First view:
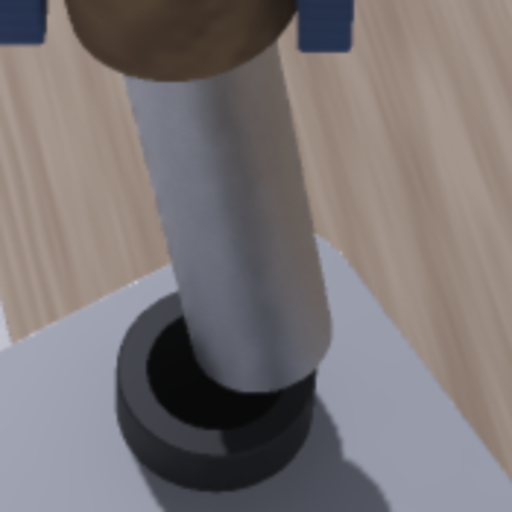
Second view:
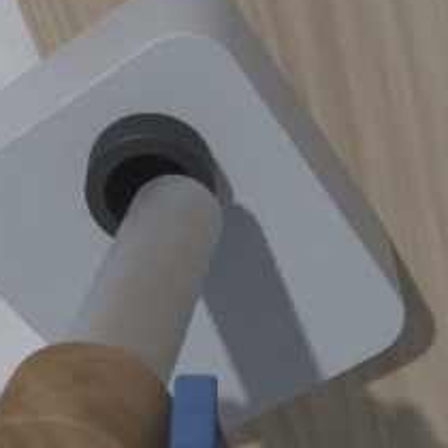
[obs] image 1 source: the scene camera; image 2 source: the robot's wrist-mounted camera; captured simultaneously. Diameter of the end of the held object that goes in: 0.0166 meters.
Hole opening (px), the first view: x=216, y=368
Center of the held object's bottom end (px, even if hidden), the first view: x=263, y=338
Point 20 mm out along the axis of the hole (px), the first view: x=221, y=281
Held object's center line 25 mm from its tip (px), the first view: x=234, y=208
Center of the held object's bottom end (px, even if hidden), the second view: x=178, y=216
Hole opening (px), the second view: x=150, y=195
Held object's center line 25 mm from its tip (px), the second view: x=148, y=285
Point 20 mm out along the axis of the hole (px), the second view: x=146, y=255
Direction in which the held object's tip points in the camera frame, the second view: [0.14, -0.61, 0.78]
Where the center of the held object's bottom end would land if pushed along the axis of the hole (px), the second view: x=178, y=194
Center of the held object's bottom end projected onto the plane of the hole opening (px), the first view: x=260, y=370

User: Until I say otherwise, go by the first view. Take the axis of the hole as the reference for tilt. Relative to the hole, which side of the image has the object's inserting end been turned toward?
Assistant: Right

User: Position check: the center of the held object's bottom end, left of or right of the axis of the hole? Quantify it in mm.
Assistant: 5 mm right

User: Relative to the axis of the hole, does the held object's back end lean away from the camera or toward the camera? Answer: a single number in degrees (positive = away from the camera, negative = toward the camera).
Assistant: 5

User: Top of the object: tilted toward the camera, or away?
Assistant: Away

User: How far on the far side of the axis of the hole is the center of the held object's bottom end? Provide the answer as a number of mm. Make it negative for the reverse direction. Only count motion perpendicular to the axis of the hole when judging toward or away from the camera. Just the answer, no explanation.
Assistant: 0

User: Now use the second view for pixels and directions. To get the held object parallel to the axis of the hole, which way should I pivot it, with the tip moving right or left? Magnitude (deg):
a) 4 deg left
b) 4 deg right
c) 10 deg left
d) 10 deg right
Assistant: c
